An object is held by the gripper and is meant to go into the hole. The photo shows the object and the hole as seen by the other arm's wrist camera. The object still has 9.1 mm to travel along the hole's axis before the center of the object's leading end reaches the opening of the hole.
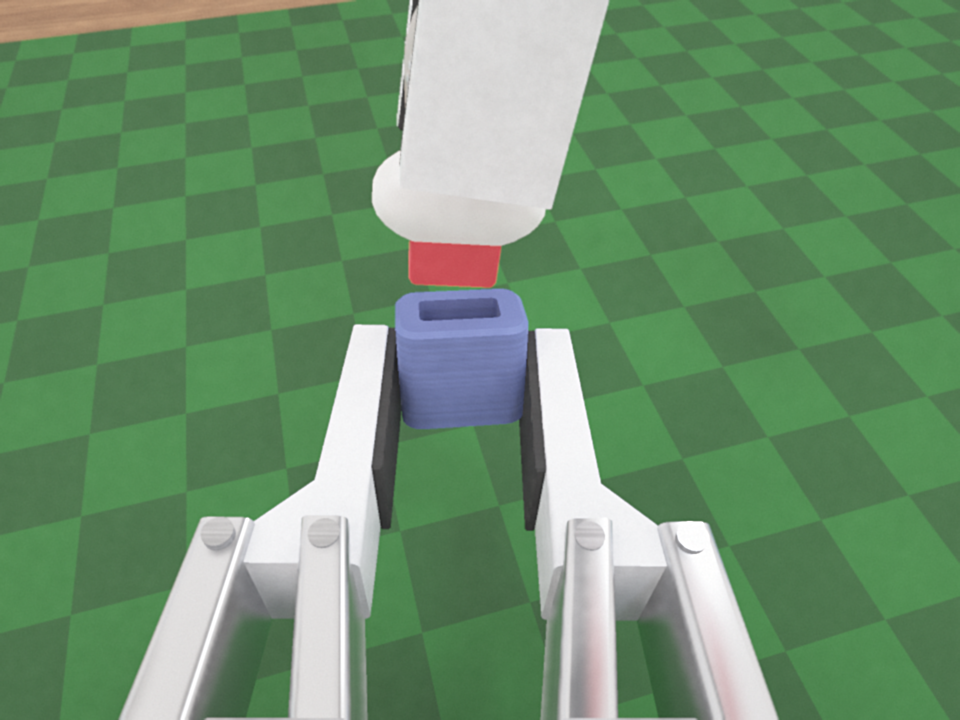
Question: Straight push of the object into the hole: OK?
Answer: Not yet. Tilt the object's tail end 6° to the left and 4° further from the camera, pivoting on its tip. Move the object 1.3 mm to the right and 4.1 mm further from the camera. Then guide it straight in.
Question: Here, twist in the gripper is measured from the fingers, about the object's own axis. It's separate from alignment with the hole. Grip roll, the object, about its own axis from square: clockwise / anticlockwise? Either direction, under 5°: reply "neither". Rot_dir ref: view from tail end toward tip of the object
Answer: neither
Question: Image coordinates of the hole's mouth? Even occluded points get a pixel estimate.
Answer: [459, 309]
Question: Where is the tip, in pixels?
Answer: [451, 275]
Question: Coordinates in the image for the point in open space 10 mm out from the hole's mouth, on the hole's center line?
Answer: [458, 259]
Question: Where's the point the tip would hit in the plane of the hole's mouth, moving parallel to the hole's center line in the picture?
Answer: [452, 320]
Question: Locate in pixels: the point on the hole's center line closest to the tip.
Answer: [458, 264]
